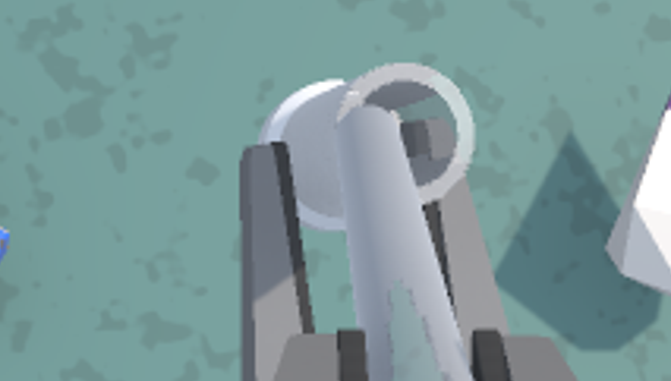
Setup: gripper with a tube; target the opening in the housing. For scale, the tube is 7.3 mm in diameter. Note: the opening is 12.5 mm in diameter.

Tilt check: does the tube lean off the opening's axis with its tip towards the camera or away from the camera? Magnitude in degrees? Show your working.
Tip at [367, 136]
50 mm back along its center line: [387, 236]
If it were straight, that would be at [508, 91]
The difference has a component of 148.5 px towards the camera
At about 10.81 px/mm, that's 148.5 / 10.81 = 13.7 mm
Its tail end leans asin(13.7 / 50) = 16° that way, so its tip points away from the camera
Answer: Away, 16°

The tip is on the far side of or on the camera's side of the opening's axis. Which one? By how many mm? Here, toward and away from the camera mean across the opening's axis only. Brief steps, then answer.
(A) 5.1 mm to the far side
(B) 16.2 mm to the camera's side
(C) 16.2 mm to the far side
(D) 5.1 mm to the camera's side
Tip at [367, 136], opening at [405, 134]
Gap along the axis ≈ 2.5 mm
Pushed straight in, it lands at [361, 138]
Its miss has a component of 43.3 px towards the camera
Scale that way ≈ 8.46 px/mm
Offset = 43.3 / 8.46 = 5.1 mm
Answer: D

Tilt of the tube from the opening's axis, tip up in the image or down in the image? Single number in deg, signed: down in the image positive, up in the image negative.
-10

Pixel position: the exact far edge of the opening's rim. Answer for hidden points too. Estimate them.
[455, 119]

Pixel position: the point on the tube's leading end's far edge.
[398, 128]

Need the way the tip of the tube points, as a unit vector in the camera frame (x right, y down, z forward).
[-0.01, -0.27, 0.96]

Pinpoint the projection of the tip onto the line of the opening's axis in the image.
[411, 132]
